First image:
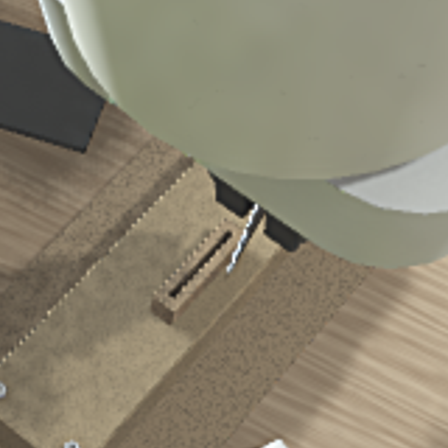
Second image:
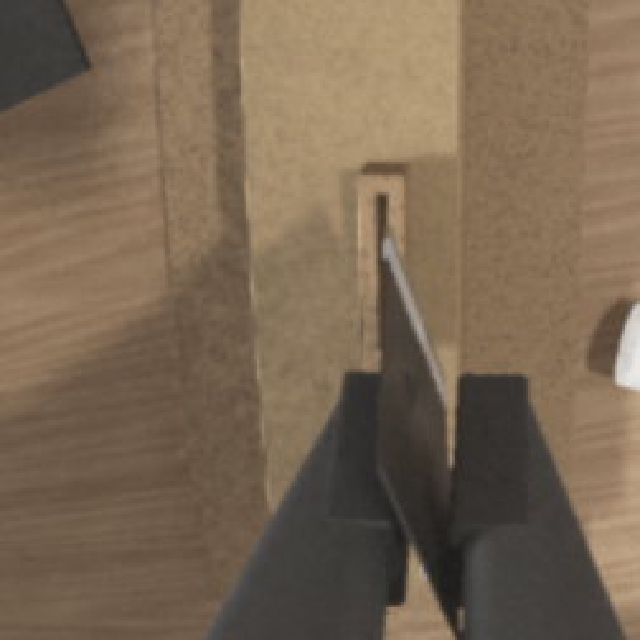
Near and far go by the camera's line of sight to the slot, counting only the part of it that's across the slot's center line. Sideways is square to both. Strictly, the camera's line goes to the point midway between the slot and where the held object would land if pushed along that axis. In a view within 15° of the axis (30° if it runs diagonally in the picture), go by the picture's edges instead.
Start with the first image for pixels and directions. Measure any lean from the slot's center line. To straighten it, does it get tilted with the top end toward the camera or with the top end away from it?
Top away

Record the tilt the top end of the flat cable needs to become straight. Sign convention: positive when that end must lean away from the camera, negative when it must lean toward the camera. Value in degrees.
8°

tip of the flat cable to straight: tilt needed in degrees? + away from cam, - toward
-8°

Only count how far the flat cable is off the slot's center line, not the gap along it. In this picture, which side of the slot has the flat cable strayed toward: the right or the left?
It has strayed toward the right.

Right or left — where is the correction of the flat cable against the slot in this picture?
Left

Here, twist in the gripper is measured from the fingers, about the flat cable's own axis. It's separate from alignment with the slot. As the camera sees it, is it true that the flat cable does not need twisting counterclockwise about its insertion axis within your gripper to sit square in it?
Yes

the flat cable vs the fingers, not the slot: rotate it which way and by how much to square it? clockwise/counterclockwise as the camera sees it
clockwise, 17°

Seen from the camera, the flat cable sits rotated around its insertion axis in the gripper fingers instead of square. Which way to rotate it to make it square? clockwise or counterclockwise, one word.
clockwise

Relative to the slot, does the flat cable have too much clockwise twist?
No.
